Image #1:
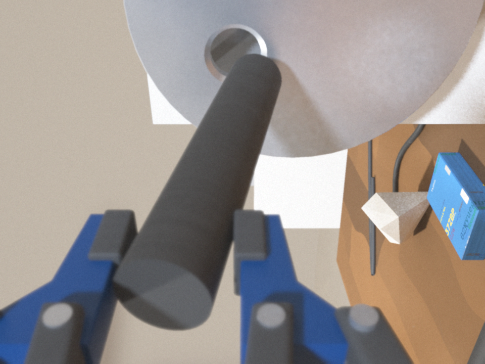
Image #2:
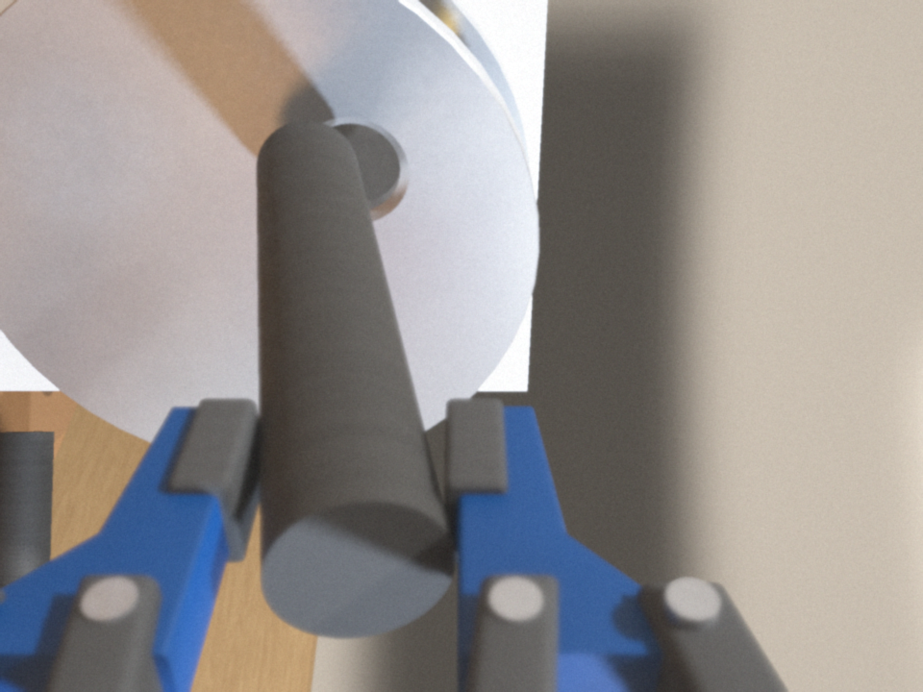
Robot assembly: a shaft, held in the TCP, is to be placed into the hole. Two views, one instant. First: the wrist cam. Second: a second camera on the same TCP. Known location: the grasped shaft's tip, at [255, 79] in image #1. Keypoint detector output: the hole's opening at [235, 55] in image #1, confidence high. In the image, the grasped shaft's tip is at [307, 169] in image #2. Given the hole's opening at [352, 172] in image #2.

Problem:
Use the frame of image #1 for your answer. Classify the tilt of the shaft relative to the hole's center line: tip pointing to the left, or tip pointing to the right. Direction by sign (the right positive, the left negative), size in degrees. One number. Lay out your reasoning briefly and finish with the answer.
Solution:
Tip at [255, 79]
50 mm back along its center line: [225, 149]
If it were straight, that would be at [259, 149]
The difference has a component of 34.1 px to the left
At about 3.58 px/mm, that's 34.1 / 3.58 = 9.5 mm
Its rear end leans asin(9.5 / 50) = 11° that way, so its tip points to the right
Answer: 11
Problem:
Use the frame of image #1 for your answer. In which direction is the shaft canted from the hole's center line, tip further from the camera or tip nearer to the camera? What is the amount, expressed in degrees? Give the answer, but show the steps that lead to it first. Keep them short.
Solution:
Tip at [255, 79]
50 mm back along its center line: [225, 149]
If it were straight, that would be at [259, 149]
The difference has a component of 1.2 px further from the camera
At about 3.09 px/mm, that's 1.2 / 3.09 = 0.4 mm
Its rear end leans asin(0.4 / 50) = 0° that way
Answer: 0°
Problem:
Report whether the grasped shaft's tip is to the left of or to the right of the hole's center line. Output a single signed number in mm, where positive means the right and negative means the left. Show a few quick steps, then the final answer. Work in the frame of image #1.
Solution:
Tip at [255, 79], hole at [235, 55]
Gap along the axis ≈ 10.4 mm
Pushed straight in, it lands at [254, 69]
Its miss has a component of 19.0 px to the right
Scale that way ≈ 2.63 px/mm
Offset = 19.0 / 2.63 = 7.2 mm
Answer: 7.2
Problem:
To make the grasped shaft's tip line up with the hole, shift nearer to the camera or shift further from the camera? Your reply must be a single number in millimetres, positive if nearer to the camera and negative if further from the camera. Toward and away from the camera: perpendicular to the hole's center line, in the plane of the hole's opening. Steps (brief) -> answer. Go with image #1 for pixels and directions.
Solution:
Image #1: tip at [255, 79], hole at [235, 55]
Image #2: tip at [307, 169], hole at [352, 172]
Let g be the gap along the axis, d the offset away from image #1's camera, and s the offset to the right in image #1
s ≈ 7.2 mm
In image #1 it looks 8.1 mm out along the axis: 0.34 g + 0.94 d - 0.06 s = 8.1
In image #2 it looks 1.6 mm out along the axis: 0.42 g - 0.87 d + 0.27 s = 1.6
Solving: g = 10.3 mm, d = 5.4 mm
Answer: 5.4
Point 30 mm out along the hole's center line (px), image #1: [234, 87]
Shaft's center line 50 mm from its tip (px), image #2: [324, 299]
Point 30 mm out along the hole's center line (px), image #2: [335, 240]
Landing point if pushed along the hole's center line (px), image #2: [314, 148]
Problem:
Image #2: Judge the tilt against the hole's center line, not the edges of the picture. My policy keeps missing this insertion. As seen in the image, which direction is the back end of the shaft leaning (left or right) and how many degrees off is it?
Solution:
Right, 10 degrees
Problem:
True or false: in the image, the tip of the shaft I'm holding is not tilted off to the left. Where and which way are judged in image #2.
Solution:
False
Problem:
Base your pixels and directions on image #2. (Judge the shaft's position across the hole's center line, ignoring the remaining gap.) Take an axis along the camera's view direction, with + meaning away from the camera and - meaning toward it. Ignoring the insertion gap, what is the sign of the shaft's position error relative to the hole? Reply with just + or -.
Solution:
-
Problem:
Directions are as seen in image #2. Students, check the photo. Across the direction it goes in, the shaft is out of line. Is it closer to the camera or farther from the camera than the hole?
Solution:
Closer
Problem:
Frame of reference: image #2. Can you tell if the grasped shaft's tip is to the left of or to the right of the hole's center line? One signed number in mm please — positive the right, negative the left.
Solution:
-8.6
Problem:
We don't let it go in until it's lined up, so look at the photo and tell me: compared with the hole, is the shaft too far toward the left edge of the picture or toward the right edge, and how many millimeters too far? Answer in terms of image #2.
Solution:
Toward the left edge, 8.6 mm
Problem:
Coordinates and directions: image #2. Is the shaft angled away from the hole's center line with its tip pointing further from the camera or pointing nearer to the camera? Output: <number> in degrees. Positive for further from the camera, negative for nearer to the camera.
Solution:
4
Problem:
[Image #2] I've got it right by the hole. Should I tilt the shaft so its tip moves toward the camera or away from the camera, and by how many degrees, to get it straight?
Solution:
Tip toward the camera, 4°
